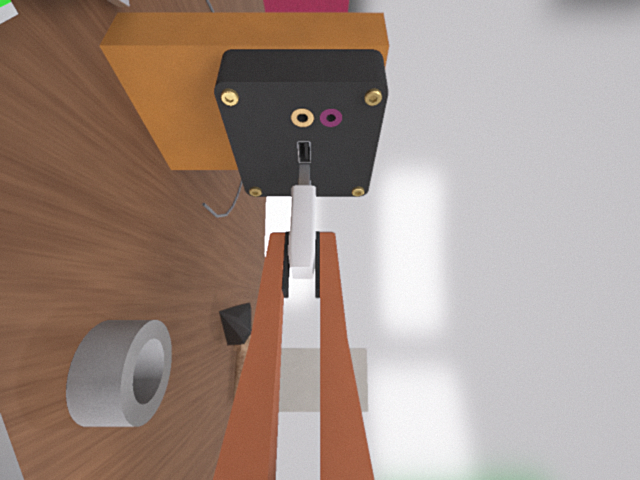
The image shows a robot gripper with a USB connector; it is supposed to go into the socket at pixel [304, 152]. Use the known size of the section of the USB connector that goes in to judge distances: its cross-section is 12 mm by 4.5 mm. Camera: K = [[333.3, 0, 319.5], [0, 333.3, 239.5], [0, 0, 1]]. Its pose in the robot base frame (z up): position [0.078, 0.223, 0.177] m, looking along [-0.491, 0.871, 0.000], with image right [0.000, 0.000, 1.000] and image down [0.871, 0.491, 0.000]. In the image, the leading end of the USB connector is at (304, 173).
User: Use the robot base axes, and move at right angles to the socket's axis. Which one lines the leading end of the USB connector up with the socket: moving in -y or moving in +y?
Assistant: -y

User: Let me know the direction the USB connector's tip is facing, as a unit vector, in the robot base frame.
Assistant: [-1.00, 0.00, 0.00]

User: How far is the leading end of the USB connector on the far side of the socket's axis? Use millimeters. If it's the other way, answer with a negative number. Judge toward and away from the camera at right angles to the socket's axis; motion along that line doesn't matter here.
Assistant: +6.9

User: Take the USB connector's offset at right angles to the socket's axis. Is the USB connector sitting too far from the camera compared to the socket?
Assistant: Yes

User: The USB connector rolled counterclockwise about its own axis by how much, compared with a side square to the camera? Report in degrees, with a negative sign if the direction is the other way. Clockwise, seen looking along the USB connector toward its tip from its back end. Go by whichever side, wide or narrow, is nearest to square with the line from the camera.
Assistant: +3

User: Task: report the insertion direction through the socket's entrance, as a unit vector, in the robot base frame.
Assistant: [-1.00, 0.00, 0.00]

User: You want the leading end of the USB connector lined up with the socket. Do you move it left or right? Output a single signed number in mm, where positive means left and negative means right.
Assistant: +0.5

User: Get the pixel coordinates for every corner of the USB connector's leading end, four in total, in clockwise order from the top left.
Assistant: (299, 163), (309, 163), (310, 182), (300, 182)

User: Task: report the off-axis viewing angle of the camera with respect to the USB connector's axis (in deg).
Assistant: 49

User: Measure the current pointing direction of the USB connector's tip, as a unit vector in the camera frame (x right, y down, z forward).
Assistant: [0.00, -0.87, 0.49]

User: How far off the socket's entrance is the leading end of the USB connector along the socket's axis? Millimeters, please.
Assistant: 5.6 mm

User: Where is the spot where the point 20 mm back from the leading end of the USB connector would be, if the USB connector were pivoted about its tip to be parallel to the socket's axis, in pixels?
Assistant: (303, 210)

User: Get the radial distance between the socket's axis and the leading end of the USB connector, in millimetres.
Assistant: 6.9
